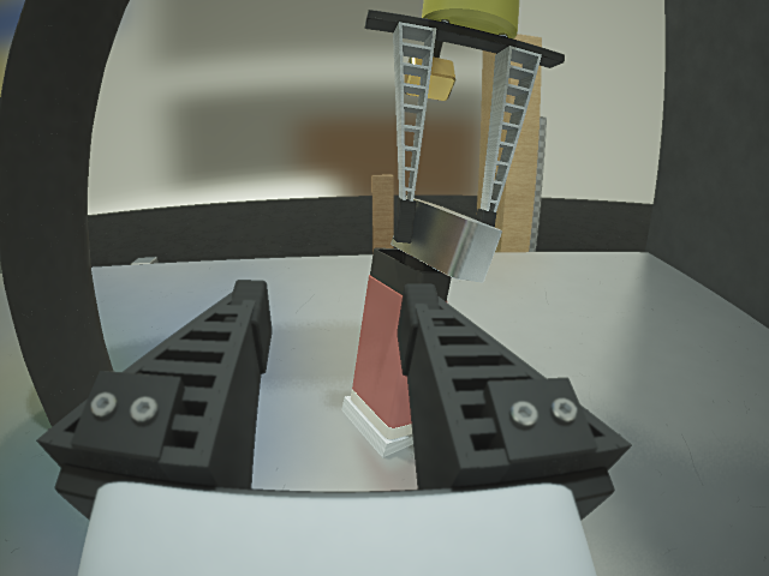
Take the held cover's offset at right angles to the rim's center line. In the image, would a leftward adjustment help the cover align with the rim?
Yes
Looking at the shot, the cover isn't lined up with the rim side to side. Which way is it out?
Right
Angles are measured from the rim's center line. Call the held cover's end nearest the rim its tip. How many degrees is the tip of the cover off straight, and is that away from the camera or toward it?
3°, toward the camera
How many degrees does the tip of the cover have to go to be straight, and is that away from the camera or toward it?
3°, away from the camera
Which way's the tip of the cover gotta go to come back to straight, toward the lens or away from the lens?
Away
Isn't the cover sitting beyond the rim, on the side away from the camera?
No
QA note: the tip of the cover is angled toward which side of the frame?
Left
